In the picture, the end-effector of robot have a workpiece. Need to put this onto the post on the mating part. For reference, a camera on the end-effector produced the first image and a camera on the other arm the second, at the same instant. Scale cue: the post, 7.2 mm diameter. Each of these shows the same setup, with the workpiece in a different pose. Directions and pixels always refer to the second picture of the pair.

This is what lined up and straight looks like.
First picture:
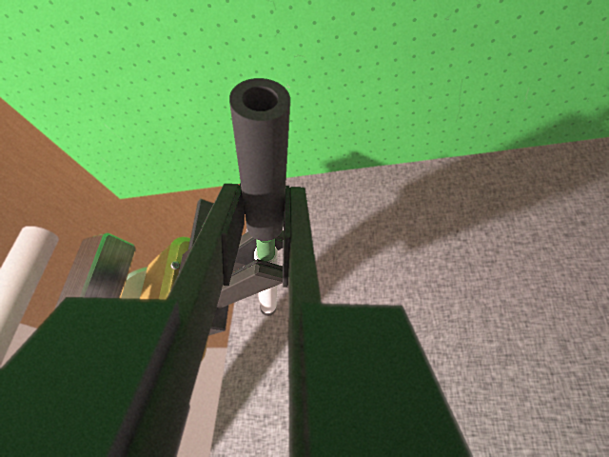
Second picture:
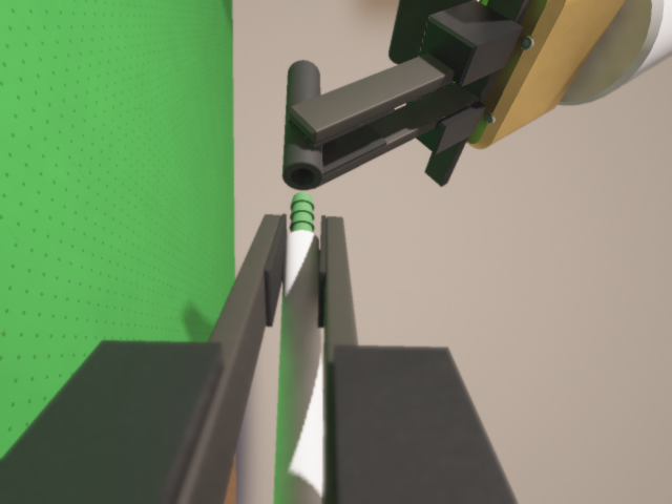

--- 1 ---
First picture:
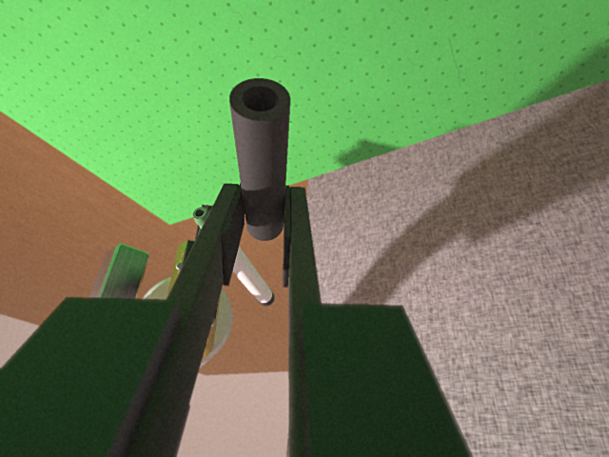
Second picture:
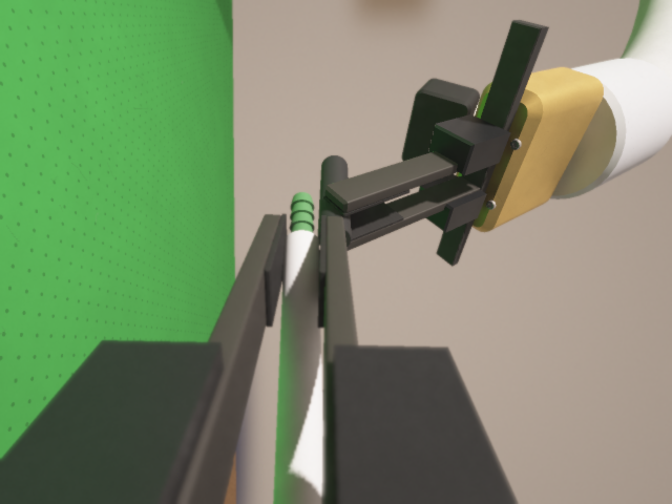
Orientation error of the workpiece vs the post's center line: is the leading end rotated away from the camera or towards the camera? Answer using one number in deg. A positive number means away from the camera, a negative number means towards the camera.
-15
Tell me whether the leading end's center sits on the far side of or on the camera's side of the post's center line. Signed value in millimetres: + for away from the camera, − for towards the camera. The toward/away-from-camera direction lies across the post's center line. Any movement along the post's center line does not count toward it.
29.5
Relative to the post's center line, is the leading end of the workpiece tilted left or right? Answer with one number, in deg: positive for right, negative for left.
-2

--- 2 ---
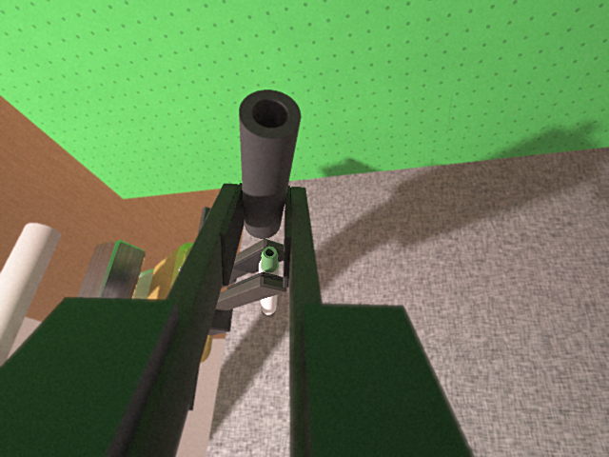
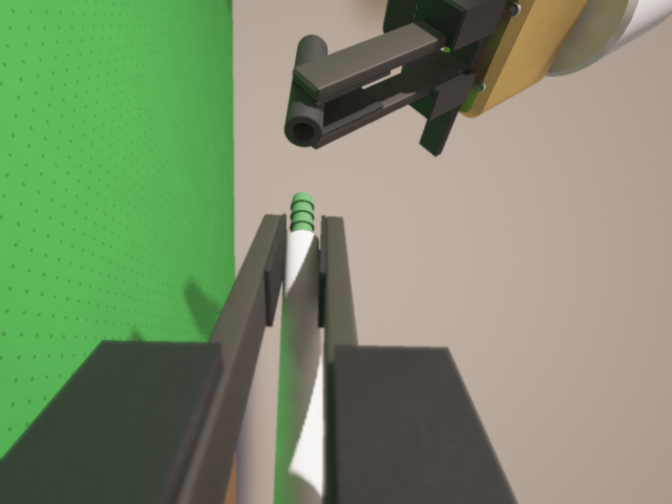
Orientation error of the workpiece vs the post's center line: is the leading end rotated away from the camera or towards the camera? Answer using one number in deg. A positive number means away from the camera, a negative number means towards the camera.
-2
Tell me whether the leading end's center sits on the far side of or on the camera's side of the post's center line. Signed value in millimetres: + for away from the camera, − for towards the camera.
-2.7
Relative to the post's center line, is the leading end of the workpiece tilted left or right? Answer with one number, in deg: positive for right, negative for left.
-4

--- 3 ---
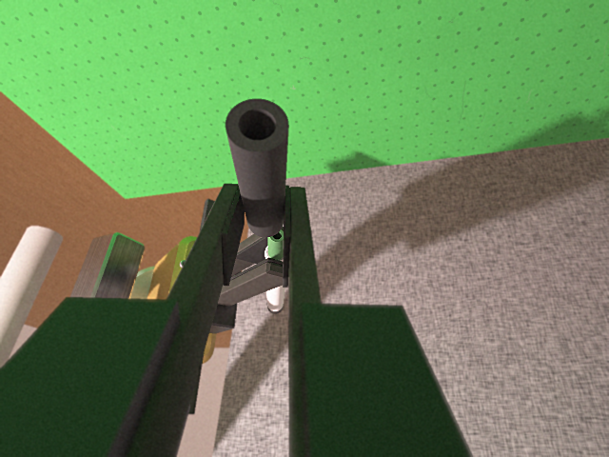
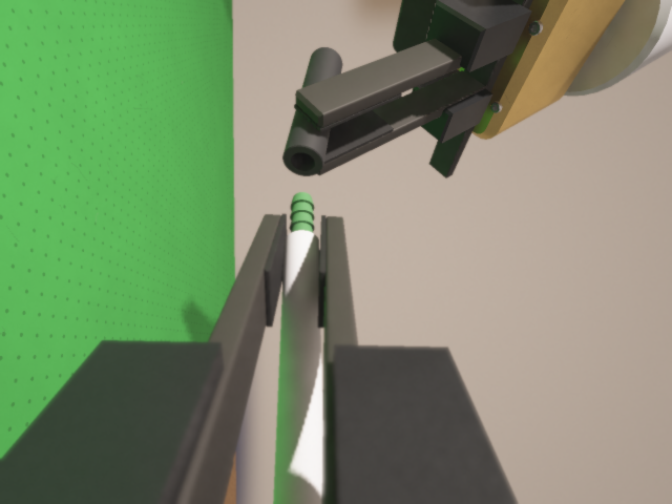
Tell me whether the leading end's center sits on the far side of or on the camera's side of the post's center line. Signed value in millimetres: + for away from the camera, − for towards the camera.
-4.2
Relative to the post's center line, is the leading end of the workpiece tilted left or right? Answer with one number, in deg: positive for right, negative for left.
-9

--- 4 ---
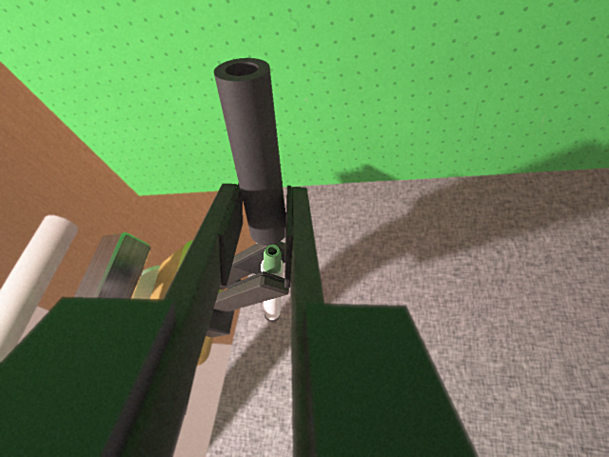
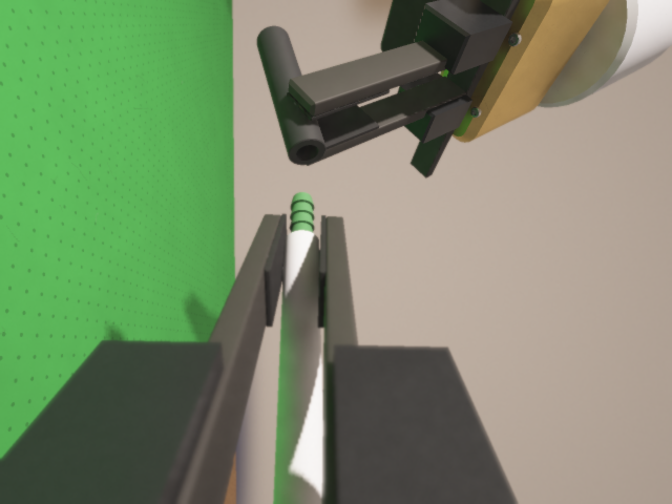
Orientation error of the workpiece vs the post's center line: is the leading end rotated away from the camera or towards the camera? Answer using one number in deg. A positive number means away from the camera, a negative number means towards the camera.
8
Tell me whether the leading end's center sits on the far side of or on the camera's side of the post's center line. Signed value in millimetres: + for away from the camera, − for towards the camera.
-1.0
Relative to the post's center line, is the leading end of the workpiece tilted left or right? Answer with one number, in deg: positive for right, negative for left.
14
